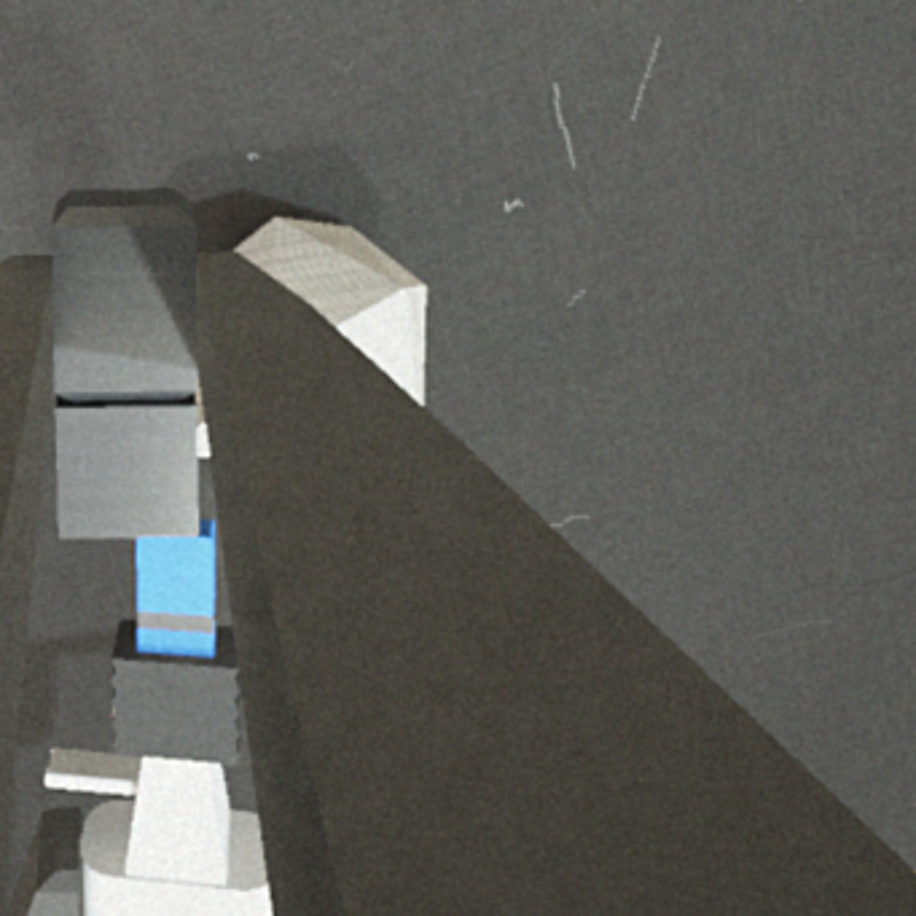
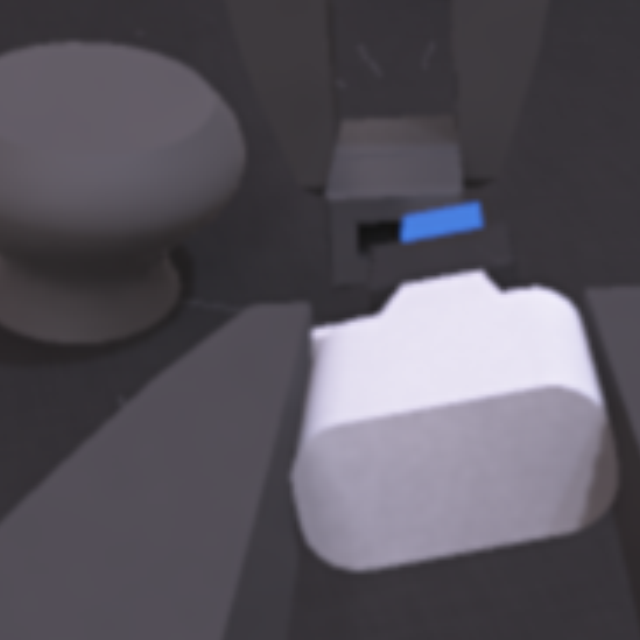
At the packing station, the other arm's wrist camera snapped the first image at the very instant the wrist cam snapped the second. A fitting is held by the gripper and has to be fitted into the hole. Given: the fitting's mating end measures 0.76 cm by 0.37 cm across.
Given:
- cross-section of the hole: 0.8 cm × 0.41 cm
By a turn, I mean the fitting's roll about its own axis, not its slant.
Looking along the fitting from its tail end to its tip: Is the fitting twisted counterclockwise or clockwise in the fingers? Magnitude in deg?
Counterclockwise, 8.1 degrees
